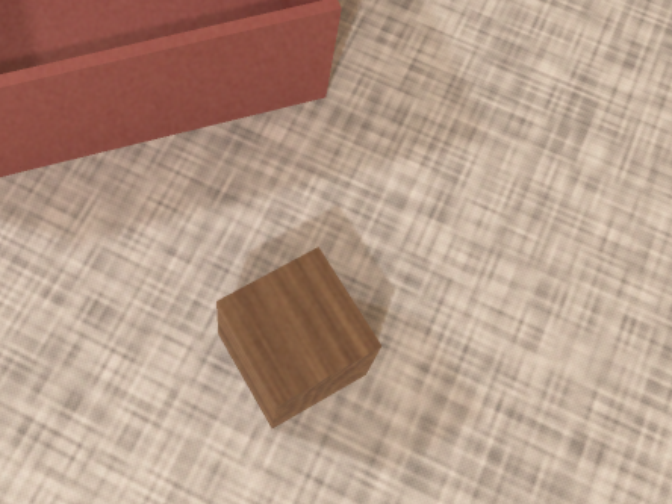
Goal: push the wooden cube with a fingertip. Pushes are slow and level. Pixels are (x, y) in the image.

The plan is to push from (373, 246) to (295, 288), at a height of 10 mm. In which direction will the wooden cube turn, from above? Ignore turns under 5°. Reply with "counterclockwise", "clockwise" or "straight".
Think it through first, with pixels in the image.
In the image, it goes mostly left.
The center of mass is at (294, 339). Projected to the push's height, it's at (293, 345).
The push's line passes above the center of mass.
Pushing left, above the center of mass, turns it counterclockwise.
Answer: counterclockwise
